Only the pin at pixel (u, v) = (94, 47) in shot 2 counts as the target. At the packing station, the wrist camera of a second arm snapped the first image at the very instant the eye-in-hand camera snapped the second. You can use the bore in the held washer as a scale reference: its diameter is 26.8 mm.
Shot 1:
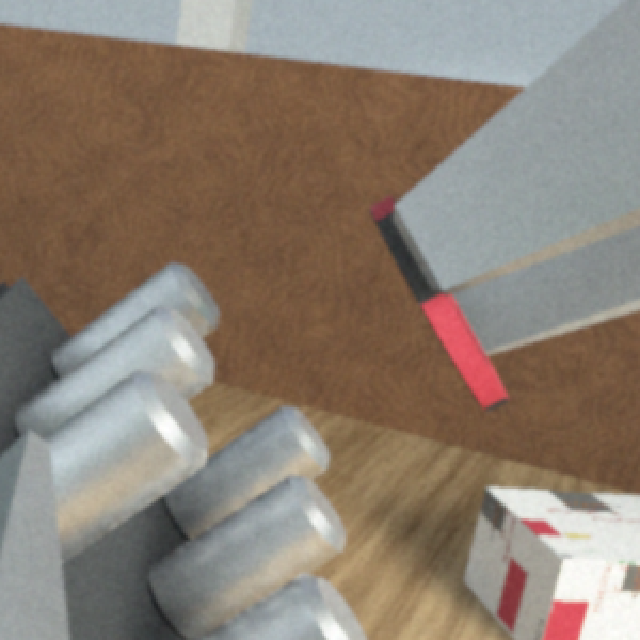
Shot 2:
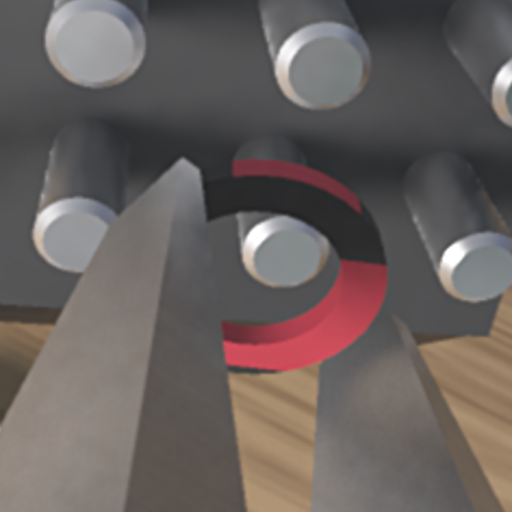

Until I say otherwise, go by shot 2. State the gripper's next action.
Swing the held washer's back end 4° to the right and 5° toward the viewer, pivoting on its leading end. Shift the held washer 26 mm to the left and 21 mm toward the viewer. Then guide it straight on.
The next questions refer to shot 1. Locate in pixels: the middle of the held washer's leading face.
(427, 309)
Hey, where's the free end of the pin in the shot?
(180, 410)
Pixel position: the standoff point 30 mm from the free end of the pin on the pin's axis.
(344, 294)
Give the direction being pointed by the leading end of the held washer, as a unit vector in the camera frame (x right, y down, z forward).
[-0.82, 0.48, 0.31]
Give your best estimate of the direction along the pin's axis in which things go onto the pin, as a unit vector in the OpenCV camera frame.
[-0.78, 0.57, 0.26]
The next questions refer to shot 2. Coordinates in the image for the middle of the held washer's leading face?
(254, 263)
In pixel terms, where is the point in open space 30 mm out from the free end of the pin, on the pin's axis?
(81, 124)
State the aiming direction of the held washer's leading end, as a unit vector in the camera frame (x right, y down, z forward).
[0.01, -0.51, 0.86]
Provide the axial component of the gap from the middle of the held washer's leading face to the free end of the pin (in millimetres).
38 mm
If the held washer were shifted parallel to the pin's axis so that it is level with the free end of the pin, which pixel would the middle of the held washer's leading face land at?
(237, 145)
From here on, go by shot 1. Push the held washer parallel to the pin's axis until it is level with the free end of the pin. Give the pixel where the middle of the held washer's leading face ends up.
(247, 433)
